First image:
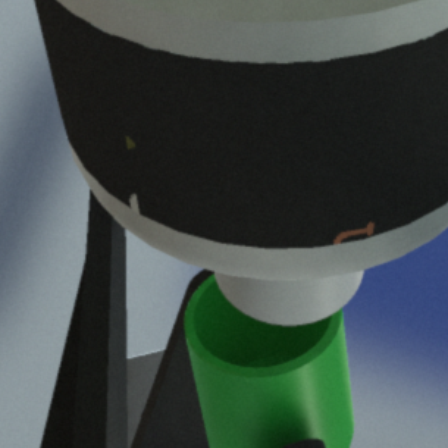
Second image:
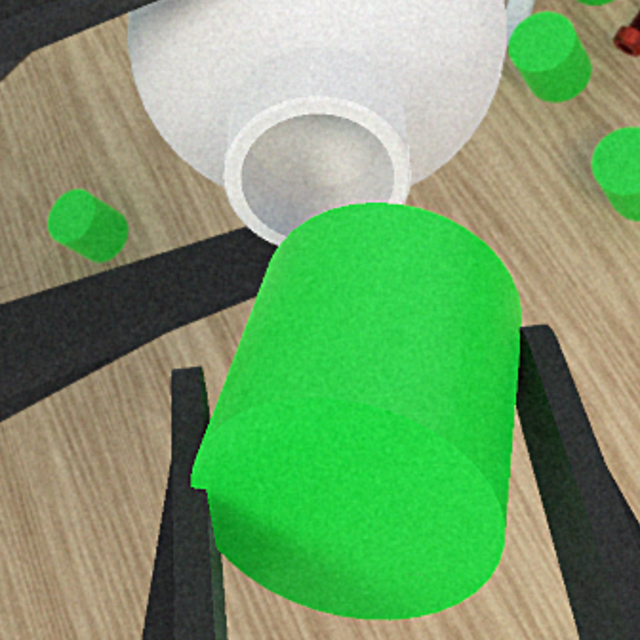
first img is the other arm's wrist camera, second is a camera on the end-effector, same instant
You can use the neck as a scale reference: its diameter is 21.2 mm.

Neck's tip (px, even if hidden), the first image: (288, 260)
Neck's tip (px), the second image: (317, 180)

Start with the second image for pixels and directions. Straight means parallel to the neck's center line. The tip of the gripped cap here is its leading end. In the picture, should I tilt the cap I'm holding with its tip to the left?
Yes

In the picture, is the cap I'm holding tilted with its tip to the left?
No
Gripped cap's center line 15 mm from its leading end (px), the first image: (272, 377)

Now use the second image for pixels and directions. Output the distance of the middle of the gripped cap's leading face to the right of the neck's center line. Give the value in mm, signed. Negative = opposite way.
7.0

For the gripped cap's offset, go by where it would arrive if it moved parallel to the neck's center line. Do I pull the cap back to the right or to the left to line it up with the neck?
left
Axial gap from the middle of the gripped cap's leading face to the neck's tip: 20.6 mm
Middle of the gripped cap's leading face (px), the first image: (262, 311)
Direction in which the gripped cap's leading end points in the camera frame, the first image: [-0.13, -0.89, -0.44]
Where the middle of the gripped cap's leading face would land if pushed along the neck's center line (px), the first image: (257, 227)
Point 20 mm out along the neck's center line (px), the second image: (318, 292)
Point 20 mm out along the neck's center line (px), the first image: (290, 341)

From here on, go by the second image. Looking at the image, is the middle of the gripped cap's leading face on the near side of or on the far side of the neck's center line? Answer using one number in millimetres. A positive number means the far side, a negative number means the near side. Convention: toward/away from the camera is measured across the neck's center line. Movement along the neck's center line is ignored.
1.9

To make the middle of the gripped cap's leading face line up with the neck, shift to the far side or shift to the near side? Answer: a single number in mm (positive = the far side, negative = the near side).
-1.9
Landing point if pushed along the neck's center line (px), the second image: (380, 190)
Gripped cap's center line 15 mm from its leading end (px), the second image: (366, 415)
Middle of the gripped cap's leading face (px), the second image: (390, 308)

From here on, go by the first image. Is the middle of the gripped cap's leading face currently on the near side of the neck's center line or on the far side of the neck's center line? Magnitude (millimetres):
6.0 mm to the far side
